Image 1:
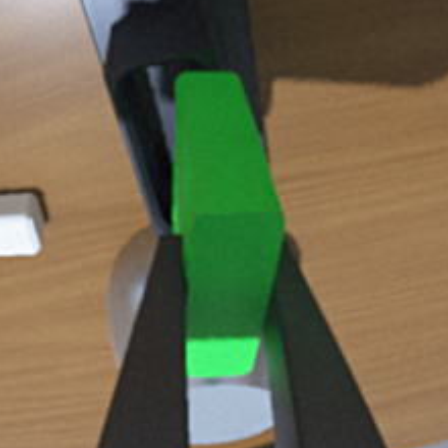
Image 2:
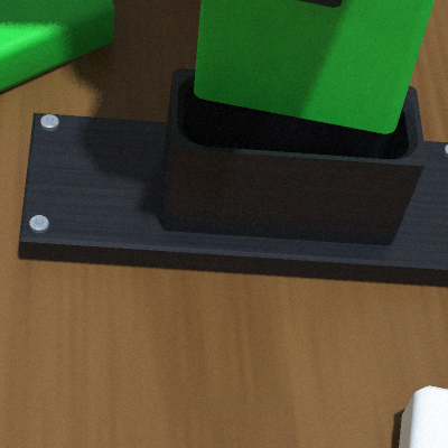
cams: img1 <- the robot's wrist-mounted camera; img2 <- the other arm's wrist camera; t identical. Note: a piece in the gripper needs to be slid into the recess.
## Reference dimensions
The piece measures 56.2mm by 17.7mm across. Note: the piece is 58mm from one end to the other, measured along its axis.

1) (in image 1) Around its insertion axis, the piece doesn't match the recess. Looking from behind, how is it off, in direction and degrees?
Clockwise by 12°
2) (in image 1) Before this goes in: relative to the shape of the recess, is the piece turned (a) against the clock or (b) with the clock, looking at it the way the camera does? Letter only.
b
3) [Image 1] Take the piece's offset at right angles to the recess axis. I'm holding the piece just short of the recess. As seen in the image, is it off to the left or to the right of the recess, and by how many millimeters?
To the right, 7 mm
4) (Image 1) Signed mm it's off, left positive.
-7 mm
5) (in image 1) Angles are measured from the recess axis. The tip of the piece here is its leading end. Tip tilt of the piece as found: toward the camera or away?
As found, the tip is tilted 2° away from the camera.
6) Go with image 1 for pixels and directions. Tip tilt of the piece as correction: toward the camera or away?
As correction, the tip should be tilted 2° toward the camera.
